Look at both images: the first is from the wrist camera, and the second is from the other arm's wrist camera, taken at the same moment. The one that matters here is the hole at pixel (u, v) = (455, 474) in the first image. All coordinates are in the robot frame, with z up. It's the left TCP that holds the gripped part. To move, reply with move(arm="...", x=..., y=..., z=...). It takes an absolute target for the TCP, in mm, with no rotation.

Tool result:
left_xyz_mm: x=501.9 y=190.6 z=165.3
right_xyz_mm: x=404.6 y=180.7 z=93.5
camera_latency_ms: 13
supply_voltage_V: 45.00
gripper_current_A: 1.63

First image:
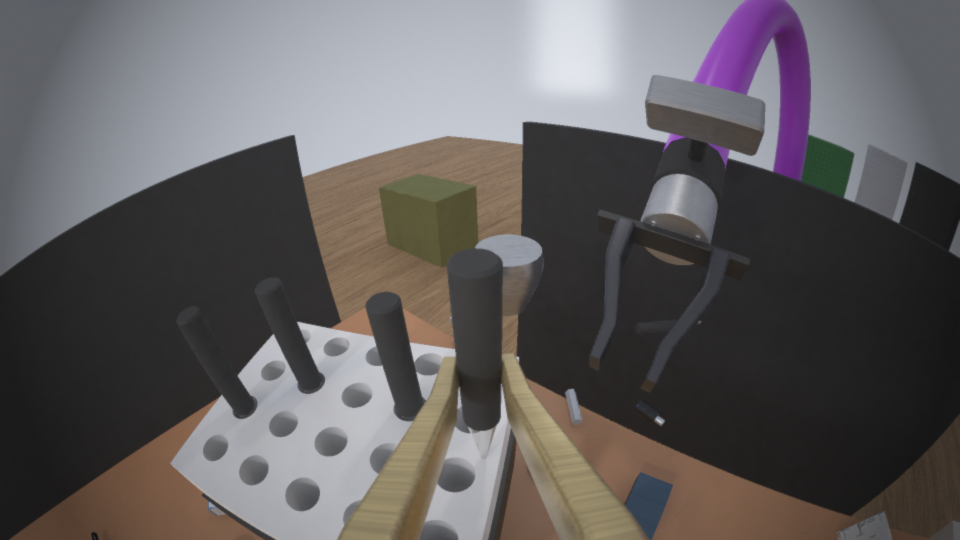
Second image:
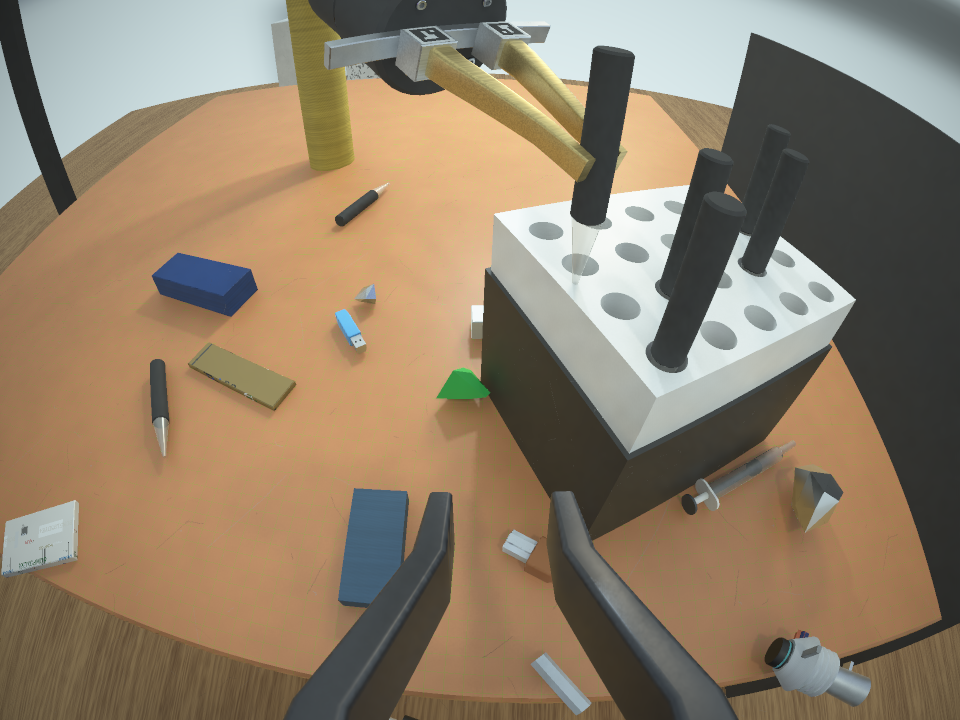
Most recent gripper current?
1.63 A
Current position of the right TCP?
x=404.6 y=180.7 z=93.5
